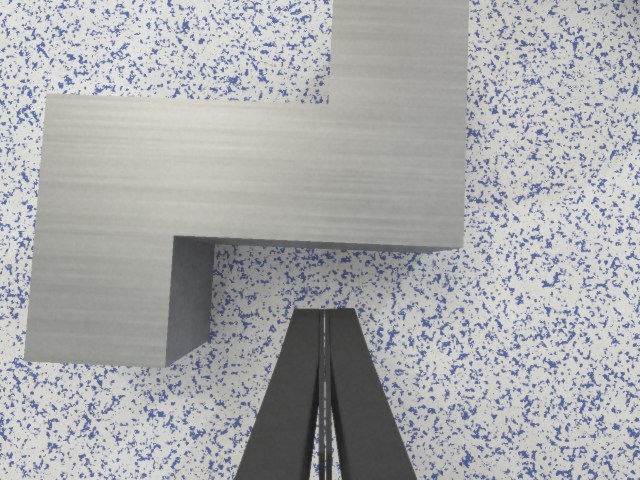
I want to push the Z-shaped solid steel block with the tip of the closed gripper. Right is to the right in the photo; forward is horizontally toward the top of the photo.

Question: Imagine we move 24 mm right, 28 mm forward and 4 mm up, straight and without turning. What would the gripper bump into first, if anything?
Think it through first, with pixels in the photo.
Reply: Path of the gripper's tip: (324, 329) to (422, 216)
Height above the table: 14 mm to 19 mm
After 19 mm, a finger hits the Z-shaped solid steel block at (405, 248).
Answer: The Z-shaped solid steel block

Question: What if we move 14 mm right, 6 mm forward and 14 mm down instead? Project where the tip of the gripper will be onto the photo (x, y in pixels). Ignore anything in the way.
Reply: (374, 302)

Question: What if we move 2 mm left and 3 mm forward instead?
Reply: (316, 318)
